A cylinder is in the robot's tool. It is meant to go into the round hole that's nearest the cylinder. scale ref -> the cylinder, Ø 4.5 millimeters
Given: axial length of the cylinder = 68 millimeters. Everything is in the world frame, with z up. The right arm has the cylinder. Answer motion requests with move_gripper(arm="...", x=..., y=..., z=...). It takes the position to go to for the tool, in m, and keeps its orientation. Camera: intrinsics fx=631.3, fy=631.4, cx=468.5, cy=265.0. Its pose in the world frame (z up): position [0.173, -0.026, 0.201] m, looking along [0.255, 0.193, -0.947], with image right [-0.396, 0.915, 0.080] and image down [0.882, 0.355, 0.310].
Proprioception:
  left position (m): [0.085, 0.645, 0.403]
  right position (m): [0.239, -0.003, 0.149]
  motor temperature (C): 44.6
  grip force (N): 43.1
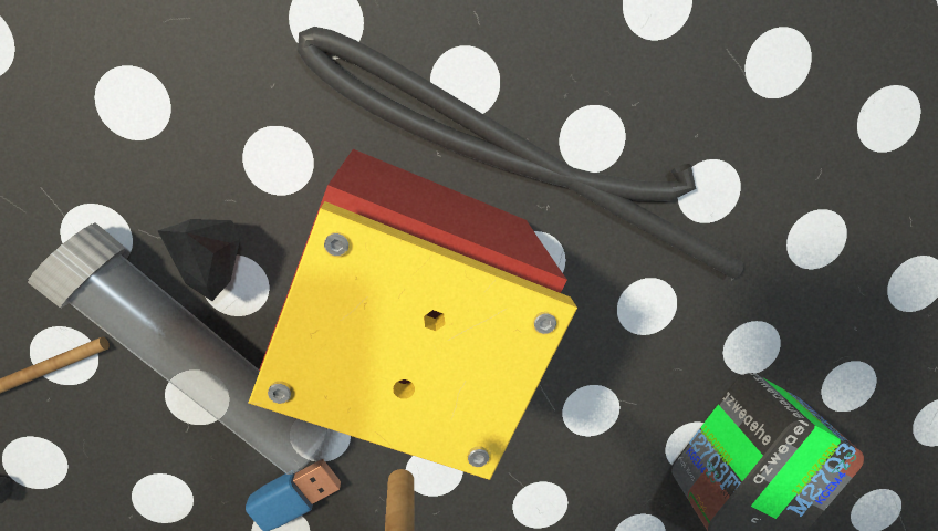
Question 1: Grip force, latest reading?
43.1 N

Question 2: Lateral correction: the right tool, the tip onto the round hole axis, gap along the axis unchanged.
move_gripper(arm="right", x=0.239, y=-0.003, z=0.149)

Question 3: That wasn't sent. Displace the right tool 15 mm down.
move_gripper(arm="right", x=0.239, y=-0.003, z=0.134)
